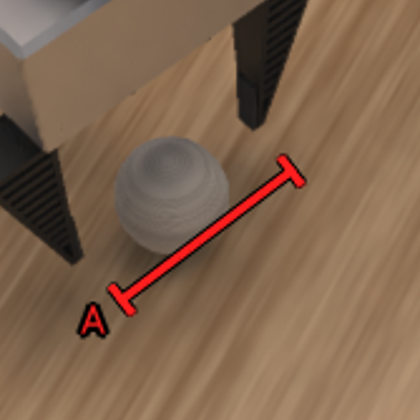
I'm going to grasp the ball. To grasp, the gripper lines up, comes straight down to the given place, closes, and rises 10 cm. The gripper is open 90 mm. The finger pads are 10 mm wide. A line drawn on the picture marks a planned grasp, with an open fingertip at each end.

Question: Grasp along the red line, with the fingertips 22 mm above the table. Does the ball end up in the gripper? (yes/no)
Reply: no
